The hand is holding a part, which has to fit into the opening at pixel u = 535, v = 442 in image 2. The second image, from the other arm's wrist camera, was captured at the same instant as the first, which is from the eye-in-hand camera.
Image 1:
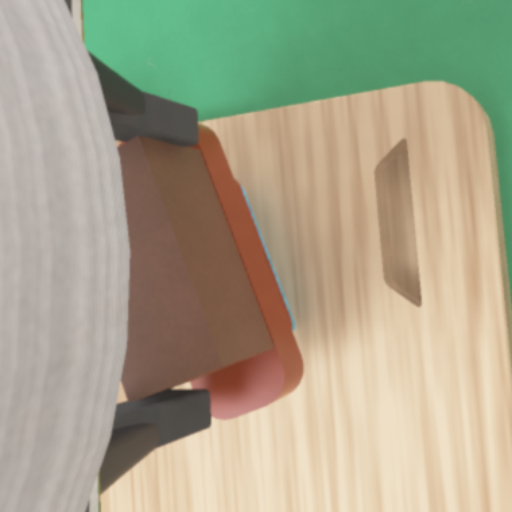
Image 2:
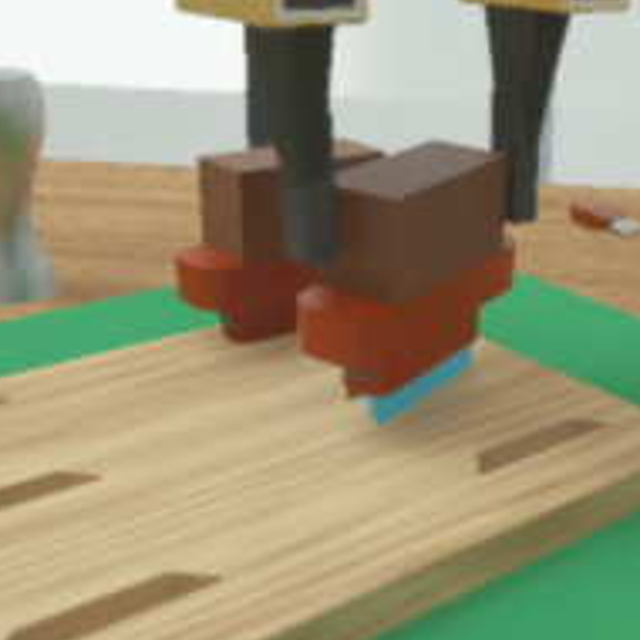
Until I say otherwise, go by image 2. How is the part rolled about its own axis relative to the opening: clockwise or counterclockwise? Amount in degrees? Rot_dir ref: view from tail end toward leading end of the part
counterclockwise, 17°
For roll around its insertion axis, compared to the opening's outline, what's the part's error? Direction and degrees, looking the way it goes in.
Counterclockwise 17°
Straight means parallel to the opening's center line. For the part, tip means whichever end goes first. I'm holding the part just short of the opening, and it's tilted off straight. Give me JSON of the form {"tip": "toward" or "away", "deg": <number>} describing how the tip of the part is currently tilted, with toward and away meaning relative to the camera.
{"tip": "away", "deg": 3}
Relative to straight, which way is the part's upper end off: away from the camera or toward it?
Its upper end is off toward the camera.
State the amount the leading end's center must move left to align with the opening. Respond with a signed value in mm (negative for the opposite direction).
-23.1
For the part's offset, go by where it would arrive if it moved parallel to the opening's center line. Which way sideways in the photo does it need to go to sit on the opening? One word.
right
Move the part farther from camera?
No
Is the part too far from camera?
Yes
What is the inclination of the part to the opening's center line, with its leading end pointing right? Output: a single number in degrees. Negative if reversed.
-1
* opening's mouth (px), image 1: (396, 223)
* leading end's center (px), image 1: (255, 261)
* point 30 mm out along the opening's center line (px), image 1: (342, 215)
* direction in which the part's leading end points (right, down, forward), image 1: [0.33, 0.01, 0.94]
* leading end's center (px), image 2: (413, 390)
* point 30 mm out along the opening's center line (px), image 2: (543, 284)
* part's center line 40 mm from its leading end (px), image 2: (416, 193)
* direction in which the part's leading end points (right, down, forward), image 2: [-0.06, 0.92, 0.38]
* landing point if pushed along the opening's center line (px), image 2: (413, 394)
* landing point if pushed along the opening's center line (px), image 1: (257, 261)
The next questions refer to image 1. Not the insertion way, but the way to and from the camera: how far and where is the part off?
28.8 mm too far from the camera
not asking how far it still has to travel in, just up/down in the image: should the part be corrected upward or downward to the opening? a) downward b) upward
b
